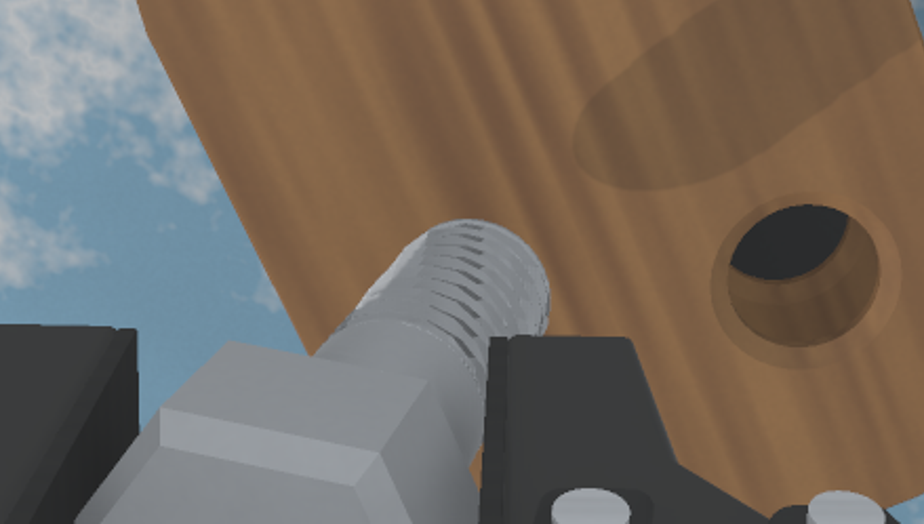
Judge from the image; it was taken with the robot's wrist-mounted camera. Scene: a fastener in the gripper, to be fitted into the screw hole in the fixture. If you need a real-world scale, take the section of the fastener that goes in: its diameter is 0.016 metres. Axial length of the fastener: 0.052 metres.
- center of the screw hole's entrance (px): [806, 281]
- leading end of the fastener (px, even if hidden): [475, 291]
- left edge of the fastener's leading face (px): [405, 298]
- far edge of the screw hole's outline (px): [816, 351]
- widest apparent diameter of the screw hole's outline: 156 px
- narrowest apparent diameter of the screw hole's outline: 140 px
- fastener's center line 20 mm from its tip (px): [408, 385]
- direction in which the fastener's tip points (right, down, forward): [0.15, -0.20, 0.97]
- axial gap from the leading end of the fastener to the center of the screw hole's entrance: 10.1 mm
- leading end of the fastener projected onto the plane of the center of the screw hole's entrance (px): [478, 248]
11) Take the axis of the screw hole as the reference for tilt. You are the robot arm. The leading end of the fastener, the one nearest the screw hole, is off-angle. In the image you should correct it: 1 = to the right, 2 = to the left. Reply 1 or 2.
2
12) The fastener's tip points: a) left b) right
b
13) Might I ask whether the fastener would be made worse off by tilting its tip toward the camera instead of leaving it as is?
No
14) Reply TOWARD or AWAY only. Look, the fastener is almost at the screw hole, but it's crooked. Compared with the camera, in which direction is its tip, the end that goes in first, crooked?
AWAY
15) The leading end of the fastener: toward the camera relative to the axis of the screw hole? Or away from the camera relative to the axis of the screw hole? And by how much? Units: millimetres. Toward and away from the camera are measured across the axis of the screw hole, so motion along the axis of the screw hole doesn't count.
10.7 mm toward
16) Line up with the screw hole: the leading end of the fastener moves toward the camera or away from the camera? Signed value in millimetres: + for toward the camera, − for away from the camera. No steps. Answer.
-10.7
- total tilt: 14°
